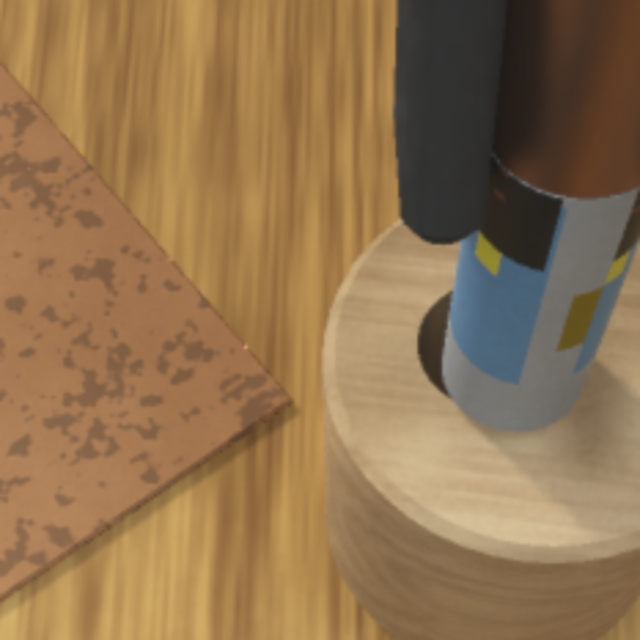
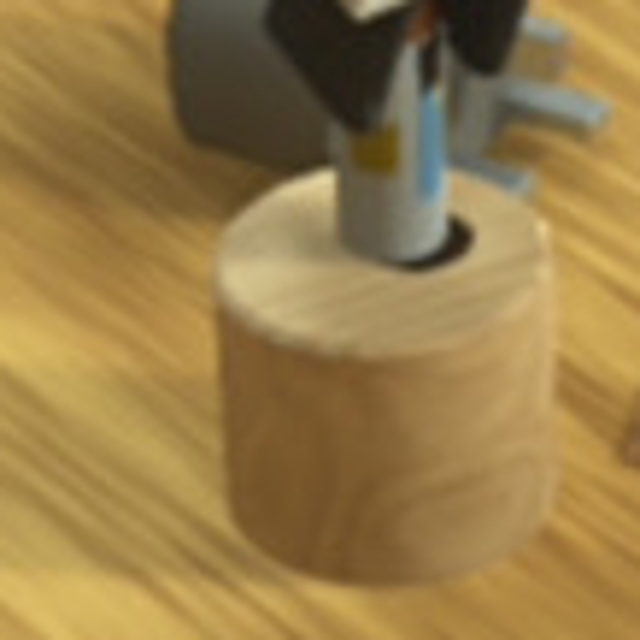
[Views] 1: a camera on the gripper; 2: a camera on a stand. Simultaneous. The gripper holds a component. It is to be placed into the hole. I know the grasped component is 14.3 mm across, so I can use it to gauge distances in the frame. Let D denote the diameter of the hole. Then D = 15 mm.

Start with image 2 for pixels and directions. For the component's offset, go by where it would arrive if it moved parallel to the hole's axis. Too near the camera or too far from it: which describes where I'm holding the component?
Too far from it.
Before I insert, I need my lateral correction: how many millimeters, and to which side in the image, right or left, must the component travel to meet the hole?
3.5 mm, right
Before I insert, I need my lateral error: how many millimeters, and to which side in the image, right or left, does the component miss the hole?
3.5 mm, left
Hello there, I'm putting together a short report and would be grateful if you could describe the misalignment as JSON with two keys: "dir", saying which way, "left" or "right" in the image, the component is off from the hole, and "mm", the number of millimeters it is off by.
{"dir": "left", "mm": 3.5}
